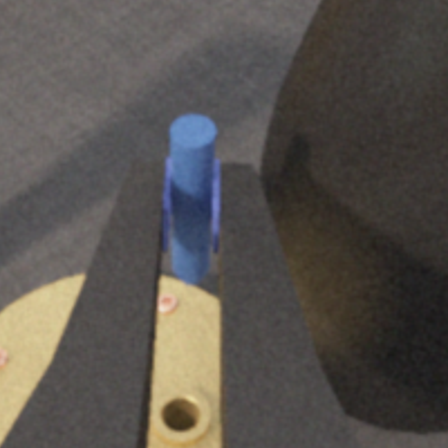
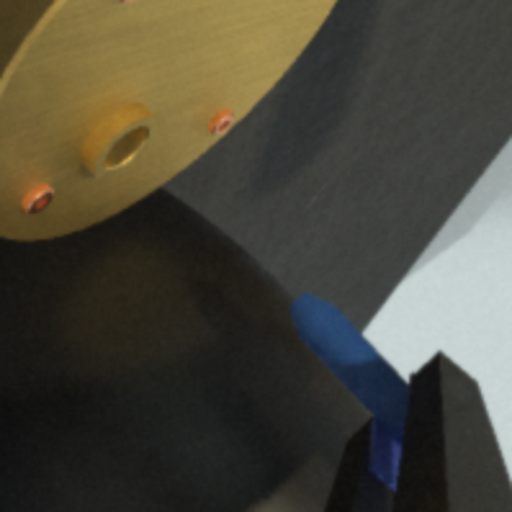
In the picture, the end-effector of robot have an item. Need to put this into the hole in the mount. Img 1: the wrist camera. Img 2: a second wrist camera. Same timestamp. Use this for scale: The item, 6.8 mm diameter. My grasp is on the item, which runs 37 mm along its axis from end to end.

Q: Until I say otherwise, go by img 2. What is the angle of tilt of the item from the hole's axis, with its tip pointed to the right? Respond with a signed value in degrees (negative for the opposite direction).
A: 0
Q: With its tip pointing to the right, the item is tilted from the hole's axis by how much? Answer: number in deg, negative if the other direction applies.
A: 0
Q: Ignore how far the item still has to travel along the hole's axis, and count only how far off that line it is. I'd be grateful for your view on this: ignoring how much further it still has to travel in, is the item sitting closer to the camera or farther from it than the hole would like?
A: farther
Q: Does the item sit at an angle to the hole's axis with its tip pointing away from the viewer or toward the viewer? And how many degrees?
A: 0°
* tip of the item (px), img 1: [190, 277]
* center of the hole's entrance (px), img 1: [181, 413]
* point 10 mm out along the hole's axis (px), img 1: [181, 388]
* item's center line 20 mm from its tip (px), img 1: [192, 206]
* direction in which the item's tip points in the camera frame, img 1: [-0.02, 0.61, 0.79]
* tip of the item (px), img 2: [297, 301]
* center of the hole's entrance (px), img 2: [126, 148]
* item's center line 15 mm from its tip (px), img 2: [369, 376]
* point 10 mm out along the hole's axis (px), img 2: [172, 196]
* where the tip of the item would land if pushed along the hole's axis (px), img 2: [159, 155]
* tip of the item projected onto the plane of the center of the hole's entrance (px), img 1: [189, 365]
